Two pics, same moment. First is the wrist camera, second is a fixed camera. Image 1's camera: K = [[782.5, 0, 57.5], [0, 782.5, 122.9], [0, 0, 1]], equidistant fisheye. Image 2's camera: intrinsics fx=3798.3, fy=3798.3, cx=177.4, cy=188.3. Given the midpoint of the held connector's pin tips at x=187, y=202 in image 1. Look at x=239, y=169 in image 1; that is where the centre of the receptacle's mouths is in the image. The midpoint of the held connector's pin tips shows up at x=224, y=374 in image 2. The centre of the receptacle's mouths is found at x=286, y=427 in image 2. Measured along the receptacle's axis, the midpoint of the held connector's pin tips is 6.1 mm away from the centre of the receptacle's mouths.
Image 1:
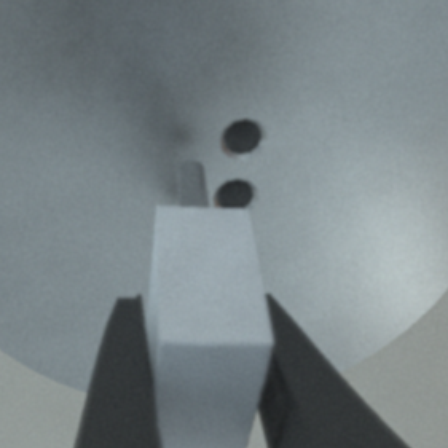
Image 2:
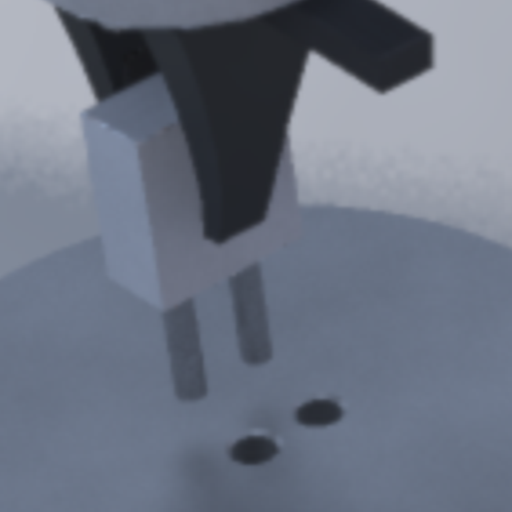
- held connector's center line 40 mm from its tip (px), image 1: x=200, y=371
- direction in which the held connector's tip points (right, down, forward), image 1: [0.09, -0.46, 0.88]
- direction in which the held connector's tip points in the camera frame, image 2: [0.13, 0.84, 0.52]

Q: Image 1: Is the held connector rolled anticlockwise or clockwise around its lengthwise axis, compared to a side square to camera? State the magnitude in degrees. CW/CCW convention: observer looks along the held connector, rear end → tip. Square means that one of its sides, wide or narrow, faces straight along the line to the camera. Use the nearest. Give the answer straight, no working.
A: clockwise, 9.2°
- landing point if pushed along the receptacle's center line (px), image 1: x=184, y=183
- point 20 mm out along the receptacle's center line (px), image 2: x=274, y=315
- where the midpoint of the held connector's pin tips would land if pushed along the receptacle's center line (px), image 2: x=228, y=407
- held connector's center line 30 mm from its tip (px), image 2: x=197, y=198
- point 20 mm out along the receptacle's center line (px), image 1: x=259, y=235
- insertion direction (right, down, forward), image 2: [0.10, 0.82, 0.56]

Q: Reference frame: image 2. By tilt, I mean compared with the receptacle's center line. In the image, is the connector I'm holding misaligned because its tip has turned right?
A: Yes

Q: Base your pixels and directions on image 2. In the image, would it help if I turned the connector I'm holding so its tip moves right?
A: No
